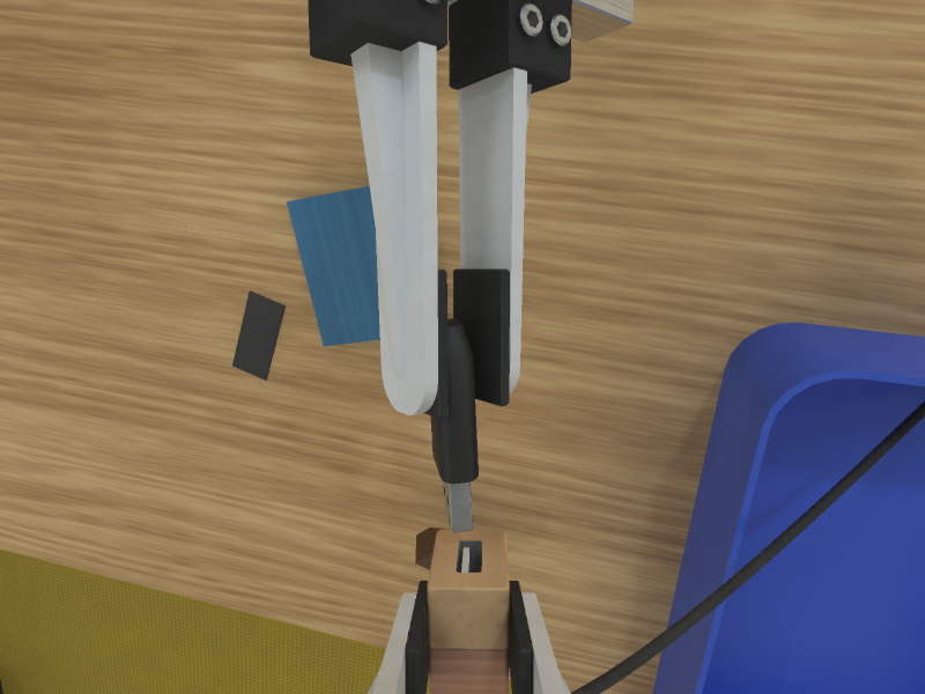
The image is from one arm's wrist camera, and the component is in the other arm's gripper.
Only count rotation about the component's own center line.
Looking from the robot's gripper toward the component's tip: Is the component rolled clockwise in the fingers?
Yes
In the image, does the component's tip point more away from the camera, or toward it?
Away
